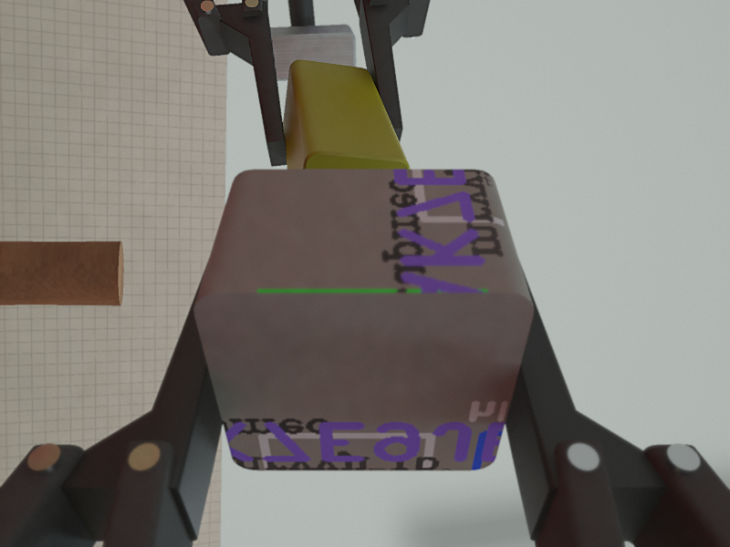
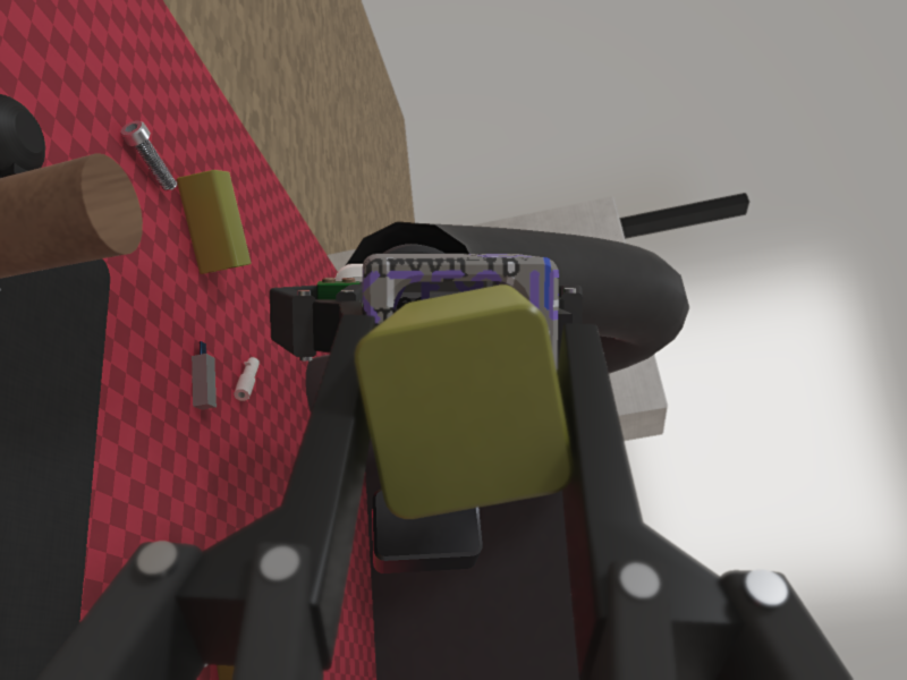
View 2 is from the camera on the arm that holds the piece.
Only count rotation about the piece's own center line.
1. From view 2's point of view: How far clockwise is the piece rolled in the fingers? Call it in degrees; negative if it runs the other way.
-13
